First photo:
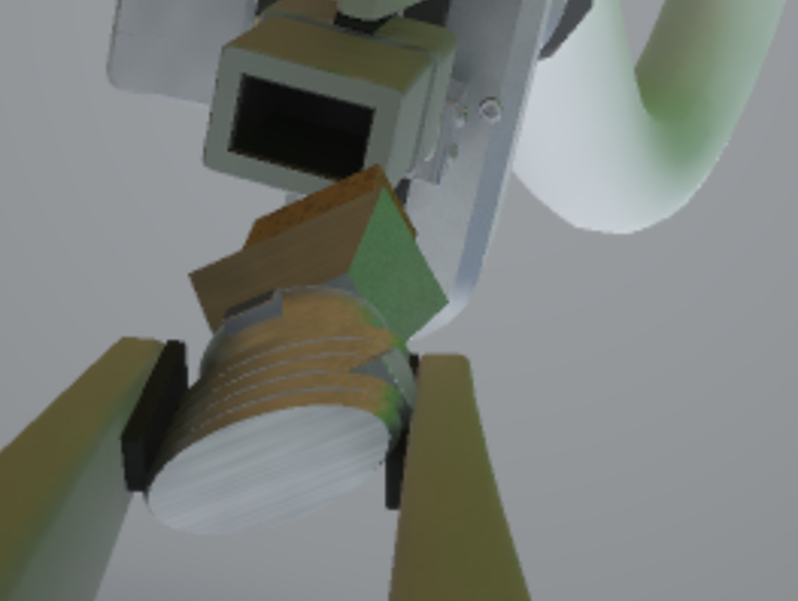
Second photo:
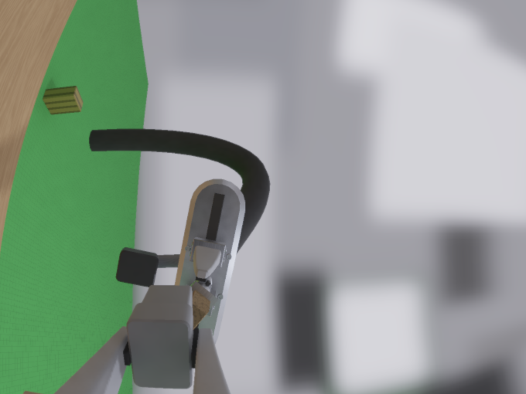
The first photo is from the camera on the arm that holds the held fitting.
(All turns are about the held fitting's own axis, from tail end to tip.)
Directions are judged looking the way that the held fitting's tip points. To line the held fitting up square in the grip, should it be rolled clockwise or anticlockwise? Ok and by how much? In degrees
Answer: clockwise, 27.8°

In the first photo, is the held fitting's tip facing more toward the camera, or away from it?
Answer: away

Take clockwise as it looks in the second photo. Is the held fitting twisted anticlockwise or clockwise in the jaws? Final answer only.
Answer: clockwise
